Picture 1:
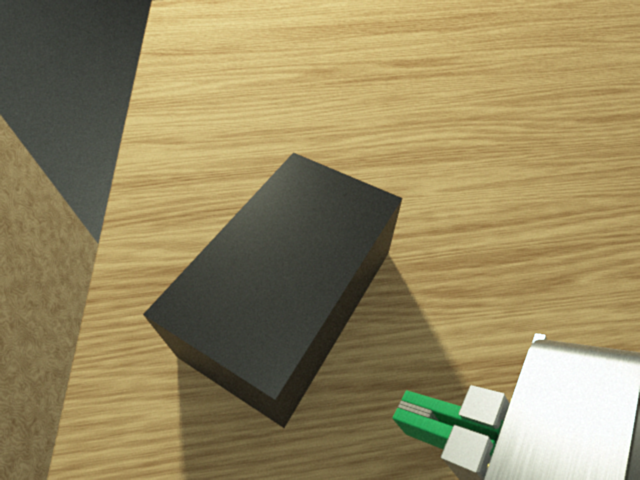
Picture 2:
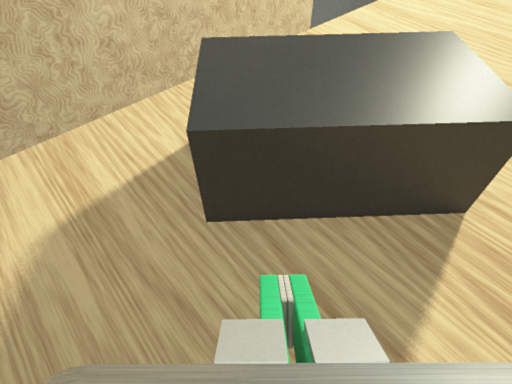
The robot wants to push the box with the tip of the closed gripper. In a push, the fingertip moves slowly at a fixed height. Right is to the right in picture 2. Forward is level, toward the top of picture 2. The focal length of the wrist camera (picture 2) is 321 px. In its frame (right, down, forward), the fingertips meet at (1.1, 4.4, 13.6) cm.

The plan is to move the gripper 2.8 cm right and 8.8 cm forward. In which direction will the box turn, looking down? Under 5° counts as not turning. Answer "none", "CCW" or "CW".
none

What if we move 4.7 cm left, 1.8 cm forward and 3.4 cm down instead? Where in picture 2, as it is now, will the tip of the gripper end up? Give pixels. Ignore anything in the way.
(190, 289)

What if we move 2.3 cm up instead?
(286, 270)

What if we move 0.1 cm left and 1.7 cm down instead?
(279, 310)

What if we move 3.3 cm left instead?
(205, 295)
